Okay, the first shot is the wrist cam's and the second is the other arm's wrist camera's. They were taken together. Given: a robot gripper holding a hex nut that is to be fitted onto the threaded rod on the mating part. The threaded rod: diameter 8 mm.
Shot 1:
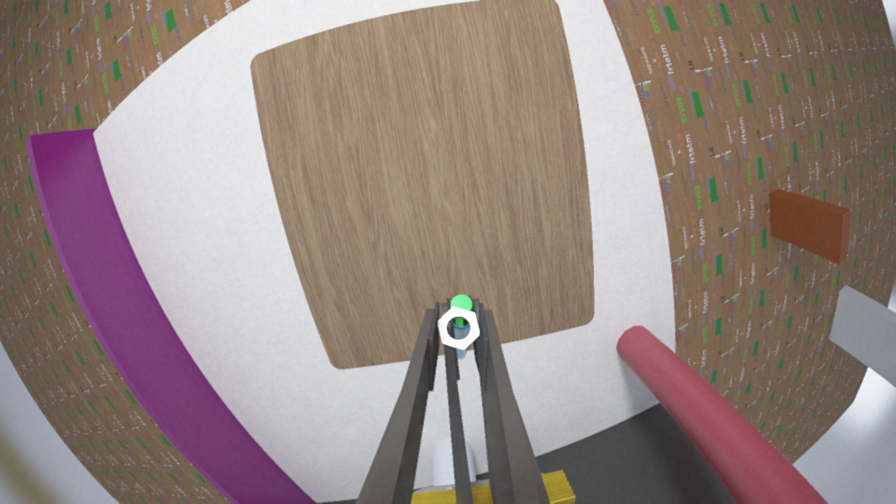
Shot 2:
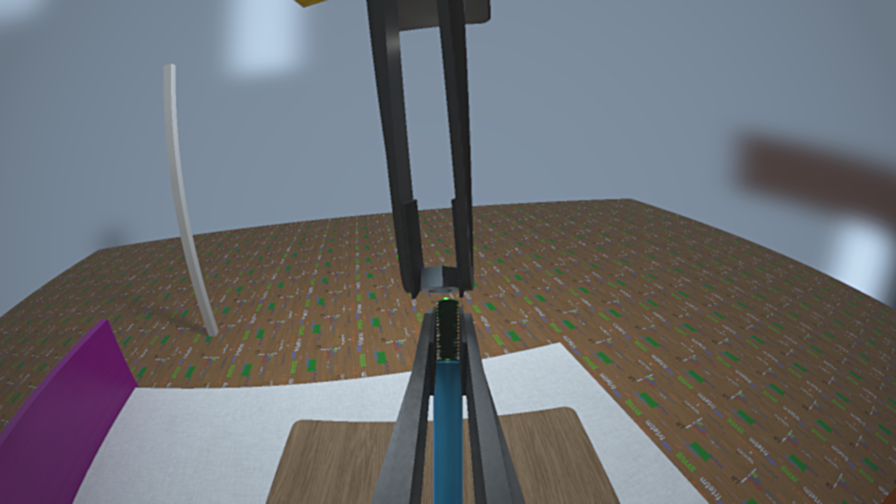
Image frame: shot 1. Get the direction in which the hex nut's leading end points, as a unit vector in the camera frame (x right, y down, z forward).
[0.04, 0.30, 0.95]
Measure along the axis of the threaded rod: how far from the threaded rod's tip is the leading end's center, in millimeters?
1.0 mm
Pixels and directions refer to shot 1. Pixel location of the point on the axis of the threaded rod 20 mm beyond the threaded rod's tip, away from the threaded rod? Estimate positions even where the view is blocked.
(462, 286)
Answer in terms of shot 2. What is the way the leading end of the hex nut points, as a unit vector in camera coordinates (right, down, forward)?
[0.03, 0.96, -0.27]
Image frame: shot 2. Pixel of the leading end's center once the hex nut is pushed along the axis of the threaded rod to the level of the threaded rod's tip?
(440, 293)
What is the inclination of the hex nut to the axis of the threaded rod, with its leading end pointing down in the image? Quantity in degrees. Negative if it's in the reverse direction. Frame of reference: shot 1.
-7
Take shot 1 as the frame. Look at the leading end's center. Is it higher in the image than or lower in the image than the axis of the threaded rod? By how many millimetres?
Lower, 9.6 mm
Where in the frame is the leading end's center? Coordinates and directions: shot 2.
(440, 291)
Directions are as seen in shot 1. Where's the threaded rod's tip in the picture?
(461, 304)
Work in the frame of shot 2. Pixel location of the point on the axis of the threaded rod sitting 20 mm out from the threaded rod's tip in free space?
(447, 248)
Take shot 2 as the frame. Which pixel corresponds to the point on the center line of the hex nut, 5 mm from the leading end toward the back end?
(440, 276)
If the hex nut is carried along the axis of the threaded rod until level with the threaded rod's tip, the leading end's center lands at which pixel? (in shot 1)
(458, 330)
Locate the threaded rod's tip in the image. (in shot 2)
(447, 301)
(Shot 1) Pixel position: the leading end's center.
(458, 329)
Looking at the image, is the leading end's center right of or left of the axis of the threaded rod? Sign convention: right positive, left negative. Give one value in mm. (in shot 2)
-2.5
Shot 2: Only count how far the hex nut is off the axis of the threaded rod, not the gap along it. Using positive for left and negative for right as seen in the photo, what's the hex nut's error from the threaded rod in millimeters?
+2.5 mm
